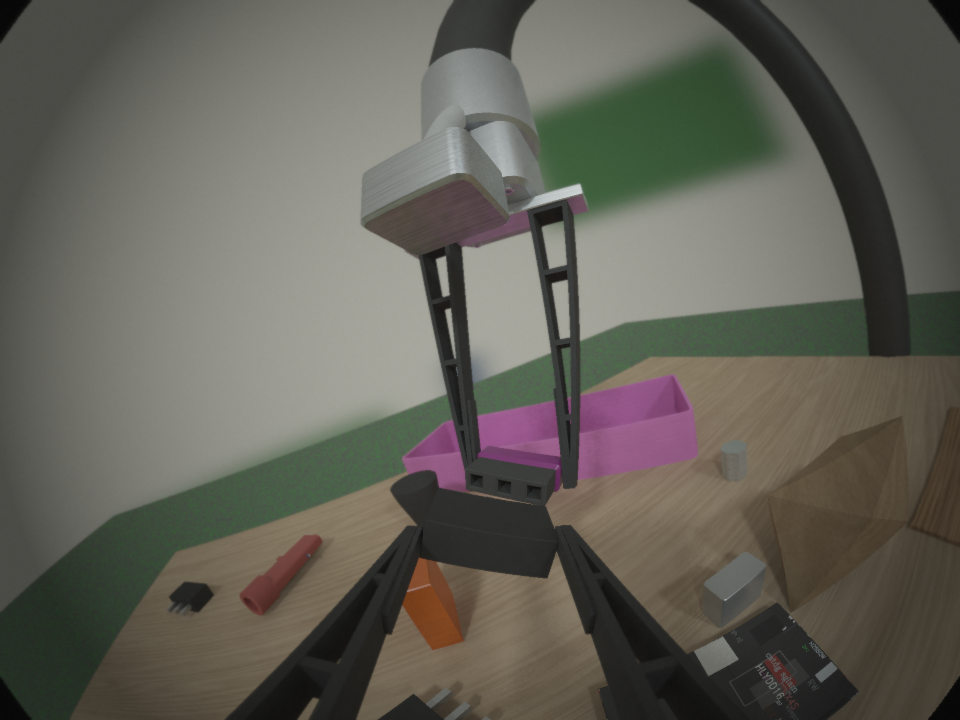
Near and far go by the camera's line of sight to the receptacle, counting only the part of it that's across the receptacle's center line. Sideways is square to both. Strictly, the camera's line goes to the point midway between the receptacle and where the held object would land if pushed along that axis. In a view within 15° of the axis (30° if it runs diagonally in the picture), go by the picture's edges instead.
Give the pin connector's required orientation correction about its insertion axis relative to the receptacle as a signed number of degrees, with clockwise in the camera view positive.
-10°

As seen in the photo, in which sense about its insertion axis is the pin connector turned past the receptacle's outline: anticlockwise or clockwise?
clockwise

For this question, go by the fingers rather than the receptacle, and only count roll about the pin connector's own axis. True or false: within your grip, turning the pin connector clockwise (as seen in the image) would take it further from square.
True

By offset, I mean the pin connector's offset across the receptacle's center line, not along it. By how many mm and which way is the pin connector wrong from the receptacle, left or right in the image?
0.7 mm left

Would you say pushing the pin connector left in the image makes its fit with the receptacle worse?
Yes

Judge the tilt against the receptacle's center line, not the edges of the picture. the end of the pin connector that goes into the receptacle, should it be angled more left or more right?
right

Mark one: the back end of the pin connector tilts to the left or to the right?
right

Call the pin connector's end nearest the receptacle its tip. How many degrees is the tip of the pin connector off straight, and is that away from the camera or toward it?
22°, away from the camera

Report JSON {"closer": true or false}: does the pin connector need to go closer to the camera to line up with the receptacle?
{"closer": true}

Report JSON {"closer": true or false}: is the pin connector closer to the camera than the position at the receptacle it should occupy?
{"closer": false}

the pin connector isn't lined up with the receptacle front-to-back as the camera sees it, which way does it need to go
forward, toward the camera
